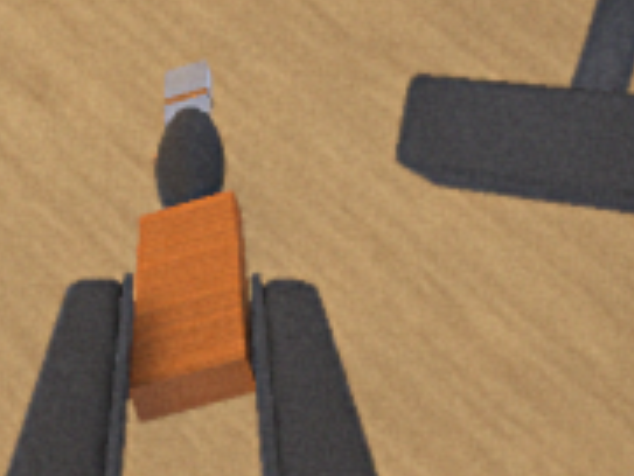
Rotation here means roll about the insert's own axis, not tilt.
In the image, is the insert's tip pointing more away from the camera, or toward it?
away
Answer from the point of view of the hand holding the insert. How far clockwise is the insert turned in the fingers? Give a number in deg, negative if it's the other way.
-17
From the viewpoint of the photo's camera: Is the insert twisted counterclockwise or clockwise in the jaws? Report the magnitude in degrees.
counterclockwise, 17 degrees
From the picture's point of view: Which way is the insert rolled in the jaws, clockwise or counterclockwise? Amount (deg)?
counterclockwise, 17 degrees
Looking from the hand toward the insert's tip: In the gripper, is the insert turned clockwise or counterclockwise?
counterclockwise
